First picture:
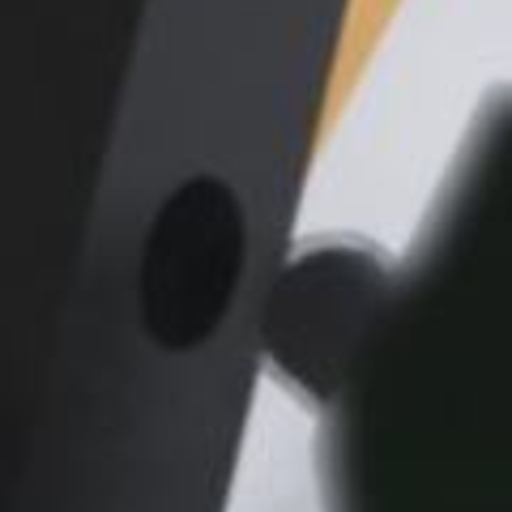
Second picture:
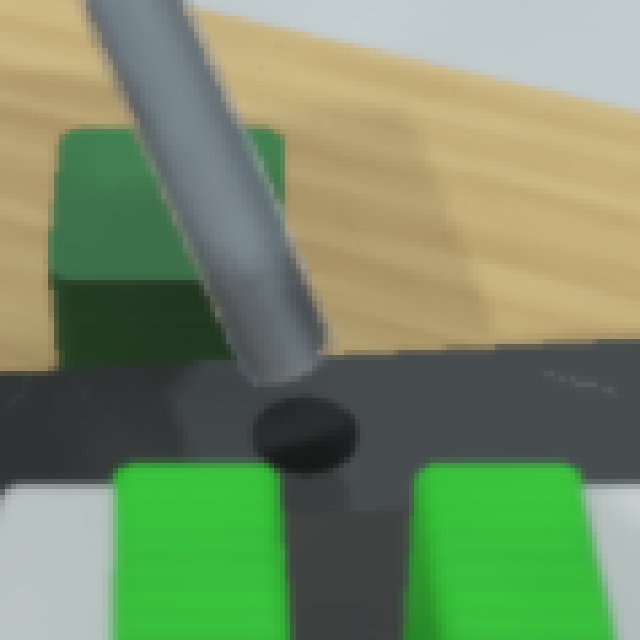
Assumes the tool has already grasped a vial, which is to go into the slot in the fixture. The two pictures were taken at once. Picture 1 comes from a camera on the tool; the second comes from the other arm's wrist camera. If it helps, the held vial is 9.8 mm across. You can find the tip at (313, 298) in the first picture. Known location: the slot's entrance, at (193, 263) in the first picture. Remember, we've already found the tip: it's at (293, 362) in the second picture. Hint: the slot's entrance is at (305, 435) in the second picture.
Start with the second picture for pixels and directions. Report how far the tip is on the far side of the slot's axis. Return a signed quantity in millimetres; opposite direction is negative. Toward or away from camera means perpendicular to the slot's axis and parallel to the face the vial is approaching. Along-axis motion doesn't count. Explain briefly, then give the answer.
The second picture: tip at (293, 362), slot at (305, 435)
The first picture: tip at (313, 298), slot at (193, 263)
Let g be the gap along the axis, d the offset away from the second picture's camera, and s the offset to the right in the second picture
s ≈ -1.2 mm
In the second picture it looks 7.1 mm out along the axis: 0.69 g + 0.72 d = 7.1
In the first picture it looks 7.0 mm out along the axis: 0.84 g - 0.53 d + 0.08 s = 7.0
Solving: g = 9.1 mm, d = 1.1 mm
=> 1.1
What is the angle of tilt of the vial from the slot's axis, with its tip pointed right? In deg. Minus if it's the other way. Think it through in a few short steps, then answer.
Tip at (293, 362)
30 mm back along its center line: (170, 87)
If it were straight, that would be at (294, 123)
The difference has a component of 127.4 px left
At about 10.95 px/mm, that's 127.4 / 10.95 = 11.6 mm
Its back end leans asin(11.6 / 30) = 23° that way, so its tip points right
=> 23
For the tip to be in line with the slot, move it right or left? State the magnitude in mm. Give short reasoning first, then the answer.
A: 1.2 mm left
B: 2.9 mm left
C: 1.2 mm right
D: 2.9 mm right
Tip at (293, 362), slot at (305, 435)
Gap along the axis ≈ 9.2 mm
Pushed straight in, it lands at (293, 427)
Its miss has a component of 11.9 px left
Scale that way ≈ 9.99 px/mm
Offset = 11.9 / 9.99 = 1.2 mm
=> C
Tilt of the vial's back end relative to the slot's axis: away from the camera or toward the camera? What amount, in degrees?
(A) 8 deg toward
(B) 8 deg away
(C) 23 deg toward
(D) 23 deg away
D
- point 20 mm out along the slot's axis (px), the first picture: (491, 308)
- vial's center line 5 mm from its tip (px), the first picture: (354, 334)
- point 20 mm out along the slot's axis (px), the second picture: (306, 288)
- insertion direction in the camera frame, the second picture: [0.04, 0.66, 0.75]
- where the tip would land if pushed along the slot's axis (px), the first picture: (178, 278)
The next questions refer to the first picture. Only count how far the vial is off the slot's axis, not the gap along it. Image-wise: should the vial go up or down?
Up
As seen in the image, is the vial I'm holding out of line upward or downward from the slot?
downward
